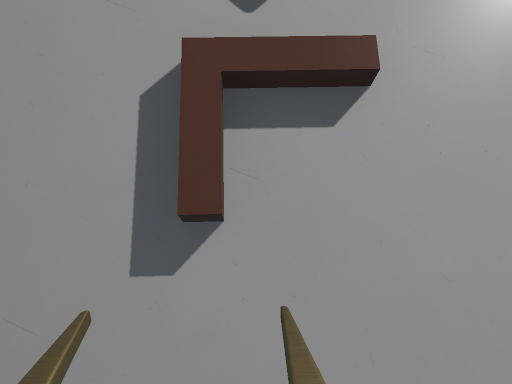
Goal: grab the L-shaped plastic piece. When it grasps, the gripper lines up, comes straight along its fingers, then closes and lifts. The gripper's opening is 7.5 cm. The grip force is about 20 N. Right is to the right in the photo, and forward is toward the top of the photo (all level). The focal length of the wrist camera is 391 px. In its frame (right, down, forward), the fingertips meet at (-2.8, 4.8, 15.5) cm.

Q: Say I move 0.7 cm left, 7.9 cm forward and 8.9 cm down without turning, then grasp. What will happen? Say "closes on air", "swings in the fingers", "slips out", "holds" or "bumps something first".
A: holds

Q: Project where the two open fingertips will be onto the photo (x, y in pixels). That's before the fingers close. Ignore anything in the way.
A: (144, 187) and (257, 185)

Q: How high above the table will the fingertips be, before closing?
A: 1.2 cm

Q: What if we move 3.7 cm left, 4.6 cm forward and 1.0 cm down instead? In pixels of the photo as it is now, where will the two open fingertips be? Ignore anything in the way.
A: (28, 207) and (195, 204)

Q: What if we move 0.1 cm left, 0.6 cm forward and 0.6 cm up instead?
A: (84, 300) and (279, 296)

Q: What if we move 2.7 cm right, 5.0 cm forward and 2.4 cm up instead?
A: (153, 175) and (354, 172)

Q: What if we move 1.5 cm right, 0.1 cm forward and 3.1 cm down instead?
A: (147, 310) and (305, 307)

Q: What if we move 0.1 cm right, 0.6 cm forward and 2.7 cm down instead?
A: (116, 299) and (277, 295)

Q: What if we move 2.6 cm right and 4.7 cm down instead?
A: (177, 312) and (323, 309)
